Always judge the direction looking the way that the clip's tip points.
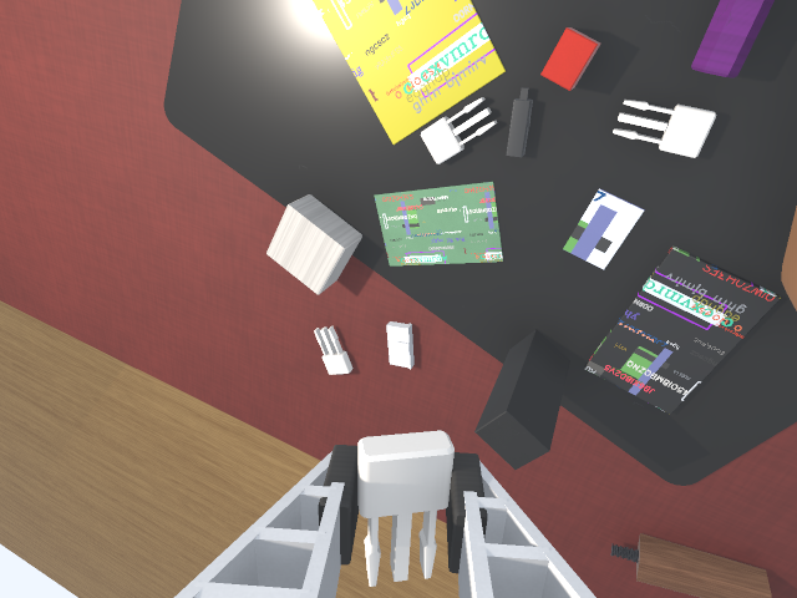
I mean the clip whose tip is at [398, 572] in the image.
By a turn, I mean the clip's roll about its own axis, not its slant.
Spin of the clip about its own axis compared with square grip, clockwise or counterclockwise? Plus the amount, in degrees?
counterclockwise, 14°
